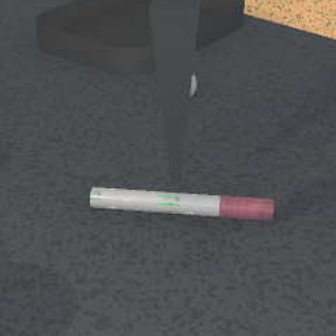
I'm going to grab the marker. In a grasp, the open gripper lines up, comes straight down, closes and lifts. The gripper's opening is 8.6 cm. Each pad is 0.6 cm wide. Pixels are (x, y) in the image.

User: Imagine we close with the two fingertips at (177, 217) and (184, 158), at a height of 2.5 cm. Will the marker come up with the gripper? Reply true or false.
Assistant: false
